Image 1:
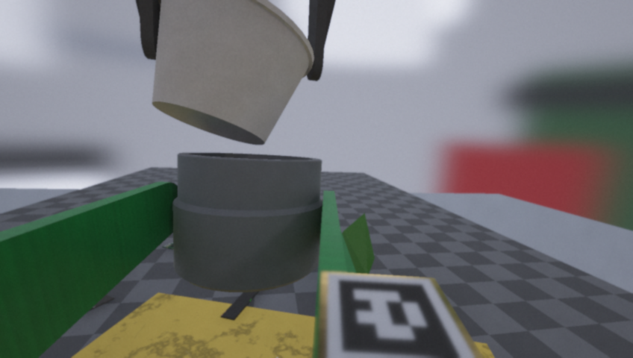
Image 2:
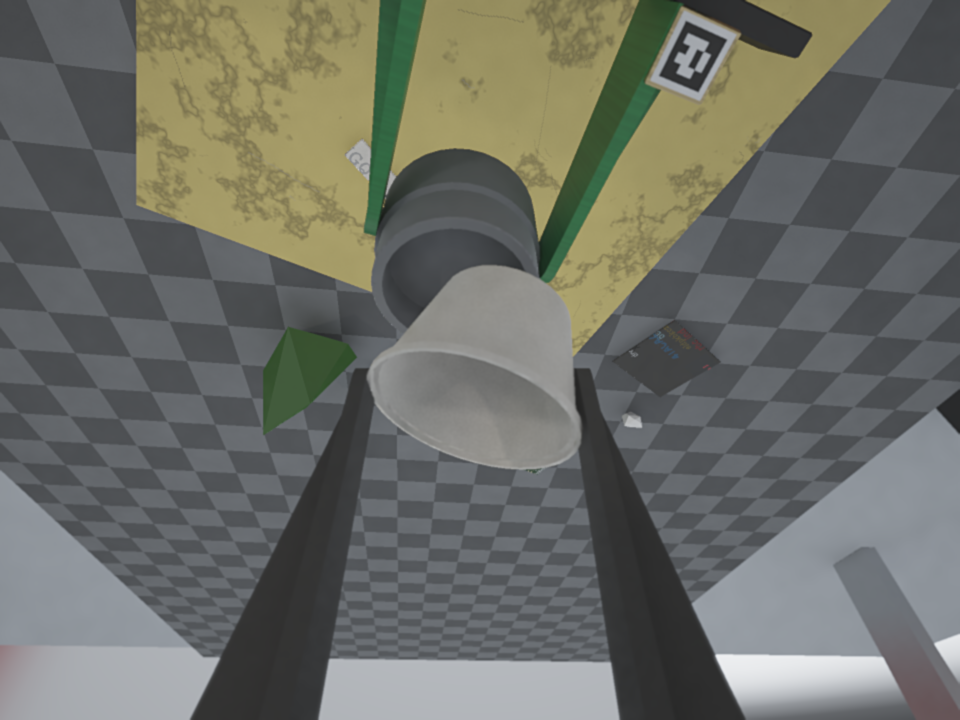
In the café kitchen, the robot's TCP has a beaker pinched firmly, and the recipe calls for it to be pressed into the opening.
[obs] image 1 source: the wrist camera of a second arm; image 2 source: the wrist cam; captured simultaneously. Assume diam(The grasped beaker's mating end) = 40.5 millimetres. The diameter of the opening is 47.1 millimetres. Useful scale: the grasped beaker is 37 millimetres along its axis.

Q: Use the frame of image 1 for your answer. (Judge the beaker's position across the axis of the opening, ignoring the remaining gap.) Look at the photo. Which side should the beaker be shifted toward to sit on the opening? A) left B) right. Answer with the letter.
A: B

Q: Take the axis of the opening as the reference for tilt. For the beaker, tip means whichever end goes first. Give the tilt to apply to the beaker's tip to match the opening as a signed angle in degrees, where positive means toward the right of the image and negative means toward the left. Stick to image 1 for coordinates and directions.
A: +16°

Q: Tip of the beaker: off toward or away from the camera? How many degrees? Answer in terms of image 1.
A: Toward, 7°
